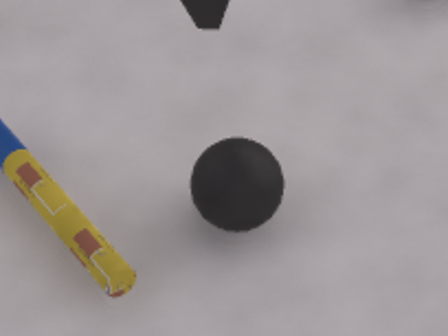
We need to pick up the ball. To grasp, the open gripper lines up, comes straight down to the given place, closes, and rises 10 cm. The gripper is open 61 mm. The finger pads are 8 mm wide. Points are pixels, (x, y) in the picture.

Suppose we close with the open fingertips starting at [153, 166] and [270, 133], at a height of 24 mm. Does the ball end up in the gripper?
No
